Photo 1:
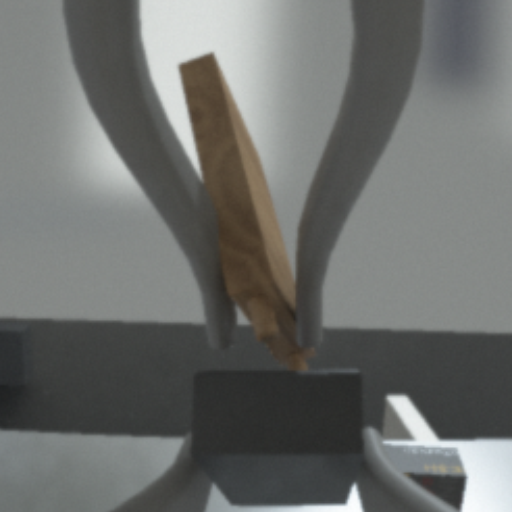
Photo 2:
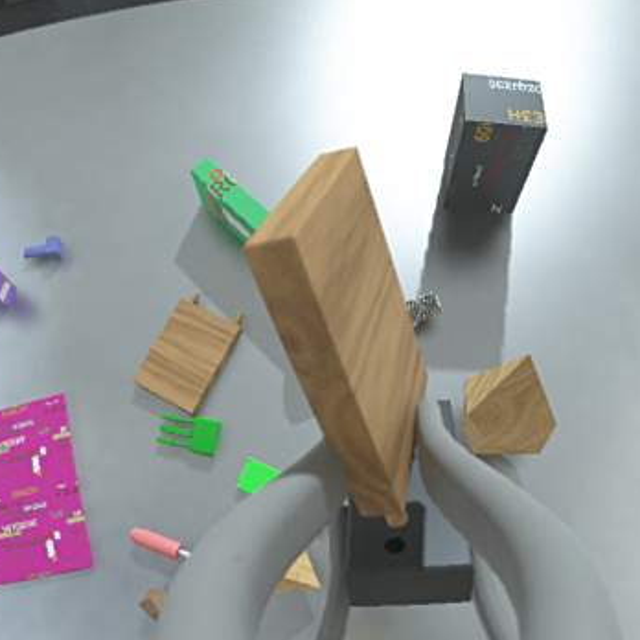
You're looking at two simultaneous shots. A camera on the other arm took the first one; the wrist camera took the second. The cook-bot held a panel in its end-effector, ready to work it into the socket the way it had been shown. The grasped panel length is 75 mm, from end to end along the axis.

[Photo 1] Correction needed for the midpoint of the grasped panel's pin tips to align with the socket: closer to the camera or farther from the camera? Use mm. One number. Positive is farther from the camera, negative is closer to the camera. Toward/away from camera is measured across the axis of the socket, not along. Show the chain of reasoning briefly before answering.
Photo 1: leading end at [287, 366], socket at [268, 407]
Photo 2: leading end at [408, 465], socket at [393, 491]
Let g be the gap along the axis, d the offset away from photo 1's camera, and s the offset to the right in photo 1
s ≈ 4.1 mm
In photo 1 it looks 9.3 mm out along the axis: 0.96 g - 0.28 d = 9.3
In photo 2 it looks 6.5 mm out along the axis: 0.68 g + 0.74 d + 0.03 s = 6.5
Solving: g = 9.6 mm, d = -0.2 mm
So: +0.2
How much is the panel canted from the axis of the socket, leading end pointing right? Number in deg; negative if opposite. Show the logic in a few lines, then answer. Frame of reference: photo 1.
Leading end at [287, 366]
50 mm back along its center line: [240, 185]
If it were straight, that would be at [287, 178]
The difference has a component of 47.3 px left
At about 3.96 px/mm, that's 47.3 / 3.96 = 11.9 mm
Its rear end leans asin(11.9 / 50) = 14° that way, so its leading end points right
So: +14
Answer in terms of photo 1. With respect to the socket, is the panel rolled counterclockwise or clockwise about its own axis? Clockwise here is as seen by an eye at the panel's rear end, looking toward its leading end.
clockwise
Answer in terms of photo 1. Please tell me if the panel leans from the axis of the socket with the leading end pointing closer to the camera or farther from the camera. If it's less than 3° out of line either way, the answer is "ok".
ok
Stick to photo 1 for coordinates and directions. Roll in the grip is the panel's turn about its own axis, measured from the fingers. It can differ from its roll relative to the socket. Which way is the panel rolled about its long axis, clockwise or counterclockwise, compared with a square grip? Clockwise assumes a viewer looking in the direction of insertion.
clockwise
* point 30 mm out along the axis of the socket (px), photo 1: [269, 283]
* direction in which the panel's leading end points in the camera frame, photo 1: [0.24, 0.89, -0.38]
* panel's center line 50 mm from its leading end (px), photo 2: [347, 297]
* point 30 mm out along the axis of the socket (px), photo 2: [389, 404]
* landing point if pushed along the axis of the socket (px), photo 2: [409, 491]
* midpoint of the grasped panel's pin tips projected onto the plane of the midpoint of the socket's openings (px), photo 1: [287, 407]
